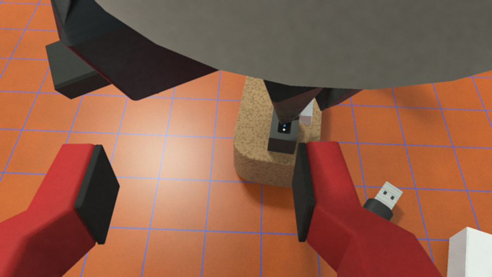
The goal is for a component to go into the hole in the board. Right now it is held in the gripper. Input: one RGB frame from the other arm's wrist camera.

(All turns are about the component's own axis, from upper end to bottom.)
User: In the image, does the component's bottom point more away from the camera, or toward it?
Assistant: away

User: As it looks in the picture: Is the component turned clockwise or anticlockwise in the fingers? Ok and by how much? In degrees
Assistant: clockwise, 25°

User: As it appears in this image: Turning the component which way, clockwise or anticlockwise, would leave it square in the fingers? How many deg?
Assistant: anticlockwise, 25°
